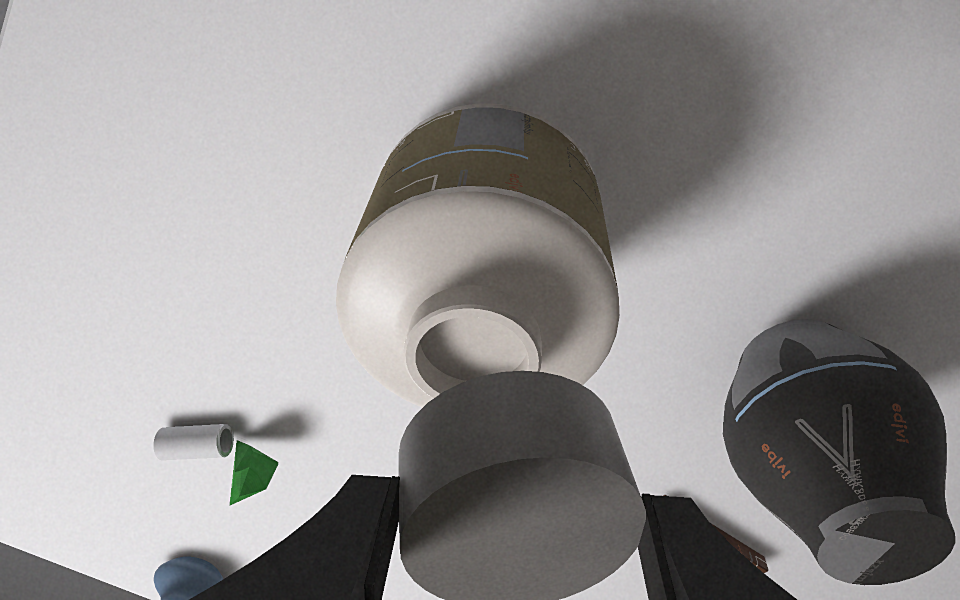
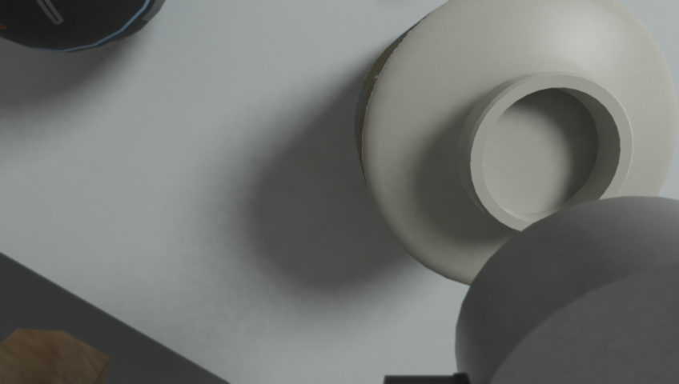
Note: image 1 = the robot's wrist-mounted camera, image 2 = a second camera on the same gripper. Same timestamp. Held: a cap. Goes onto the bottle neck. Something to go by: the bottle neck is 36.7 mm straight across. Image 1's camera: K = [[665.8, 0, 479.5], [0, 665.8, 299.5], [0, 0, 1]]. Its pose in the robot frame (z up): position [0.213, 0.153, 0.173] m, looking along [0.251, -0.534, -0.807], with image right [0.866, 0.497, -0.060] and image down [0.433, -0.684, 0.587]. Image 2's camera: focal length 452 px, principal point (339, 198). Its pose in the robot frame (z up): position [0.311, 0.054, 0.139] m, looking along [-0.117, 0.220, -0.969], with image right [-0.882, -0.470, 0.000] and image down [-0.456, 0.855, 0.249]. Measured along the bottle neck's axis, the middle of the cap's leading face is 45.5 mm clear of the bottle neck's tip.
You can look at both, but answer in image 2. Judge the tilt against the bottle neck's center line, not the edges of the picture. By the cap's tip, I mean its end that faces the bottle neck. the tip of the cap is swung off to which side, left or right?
right
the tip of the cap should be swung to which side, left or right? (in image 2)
left
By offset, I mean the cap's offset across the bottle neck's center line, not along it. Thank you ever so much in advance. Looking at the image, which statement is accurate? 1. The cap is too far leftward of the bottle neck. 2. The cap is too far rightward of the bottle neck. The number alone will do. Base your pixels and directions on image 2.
1
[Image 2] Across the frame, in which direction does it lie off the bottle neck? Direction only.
left
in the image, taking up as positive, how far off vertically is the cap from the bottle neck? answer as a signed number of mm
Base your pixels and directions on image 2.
-18.0 mm
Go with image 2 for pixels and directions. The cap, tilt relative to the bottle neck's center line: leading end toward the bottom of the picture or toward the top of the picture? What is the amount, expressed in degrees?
0 degrees
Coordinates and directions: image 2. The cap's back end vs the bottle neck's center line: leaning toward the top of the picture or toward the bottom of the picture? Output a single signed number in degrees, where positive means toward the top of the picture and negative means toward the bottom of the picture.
0
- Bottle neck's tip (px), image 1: (471, 361)
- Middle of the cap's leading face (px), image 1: (507, 451)
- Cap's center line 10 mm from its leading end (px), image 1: (515, 493)
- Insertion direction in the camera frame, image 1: [0.06, -0.59, 0.81]
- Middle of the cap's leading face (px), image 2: (618, 349)
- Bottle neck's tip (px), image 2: (551, 157)
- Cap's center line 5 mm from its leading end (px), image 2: (635, 372)
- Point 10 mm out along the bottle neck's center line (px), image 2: (573, 166)
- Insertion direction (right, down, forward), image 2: [0.00, -0.25, 0.97]
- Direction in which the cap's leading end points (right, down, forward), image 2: [0.17, -0.25, 0.95]
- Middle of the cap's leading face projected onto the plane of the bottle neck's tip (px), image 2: (499, 235)
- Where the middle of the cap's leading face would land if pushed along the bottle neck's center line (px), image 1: (512, 309)
